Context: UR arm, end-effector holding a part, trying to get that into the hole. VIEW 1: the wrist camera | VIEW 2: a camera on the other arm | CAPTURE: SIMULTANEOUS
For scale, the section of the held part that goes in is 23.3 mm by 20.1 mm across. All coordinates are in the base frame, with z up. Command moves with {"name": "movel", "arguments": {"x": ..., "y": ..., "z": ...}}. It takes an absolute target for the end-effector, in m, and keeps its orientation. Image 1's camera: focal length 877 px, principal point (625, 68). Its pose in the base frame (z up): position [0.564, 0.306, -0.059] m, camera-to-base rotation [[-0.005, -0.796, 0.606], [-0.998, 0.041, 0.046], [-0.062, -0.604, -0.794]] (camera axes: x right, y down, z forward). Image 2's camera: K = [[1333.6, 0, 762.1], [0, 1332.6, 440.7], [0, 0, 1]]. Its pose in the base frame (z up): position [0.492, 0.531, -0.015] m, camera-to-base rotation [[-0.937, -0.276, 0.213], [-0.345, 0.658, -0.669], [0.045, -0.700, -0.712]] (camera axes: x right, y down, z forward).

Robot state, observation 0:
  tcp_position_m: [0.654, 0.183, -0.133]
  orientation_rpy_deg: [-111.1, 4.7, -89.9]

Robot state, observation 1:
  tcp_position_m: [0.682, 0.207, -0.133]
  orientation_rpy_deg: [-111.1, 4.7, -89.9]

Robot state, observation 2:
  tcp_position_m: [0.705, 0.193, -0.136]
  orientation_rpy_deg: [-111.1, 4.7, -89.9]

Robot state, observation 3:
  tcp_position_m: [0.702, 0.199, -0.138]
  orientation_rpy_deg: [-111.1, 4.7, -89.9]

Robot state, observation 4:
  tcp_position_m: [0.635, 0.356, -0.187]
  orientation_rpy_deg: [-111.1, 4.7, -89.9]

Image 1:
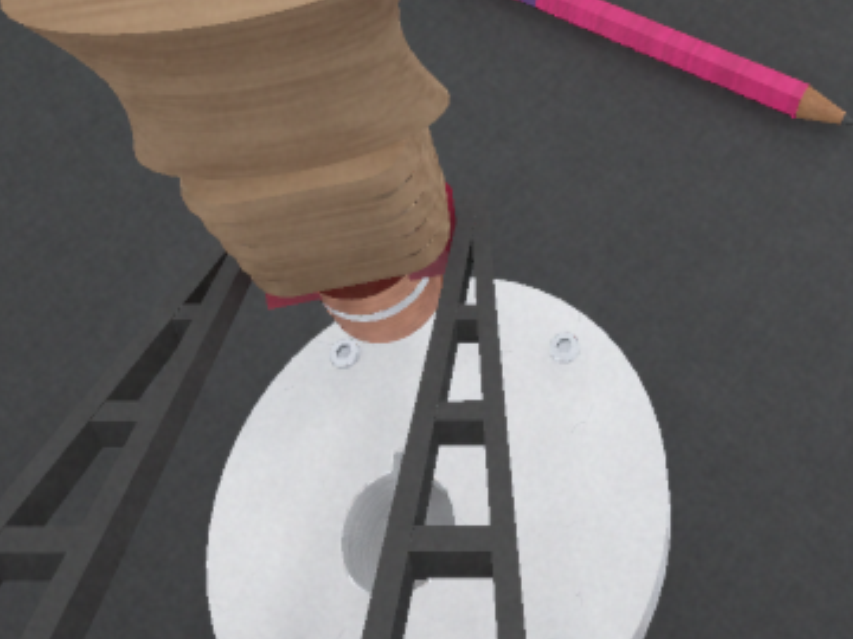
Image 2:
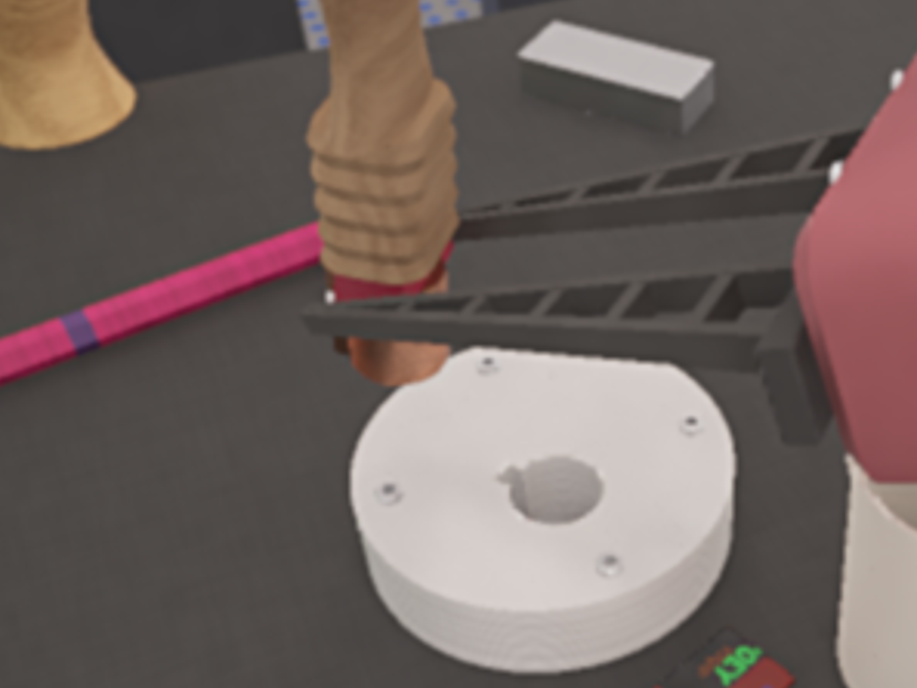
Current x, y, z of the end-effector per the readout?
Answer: [0.635, 0.356, -0.187]
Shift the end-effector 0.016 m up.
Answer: {"name": "movel", "arguments": {"x": 0.635, "y": 0.356, "z": -0.171}}
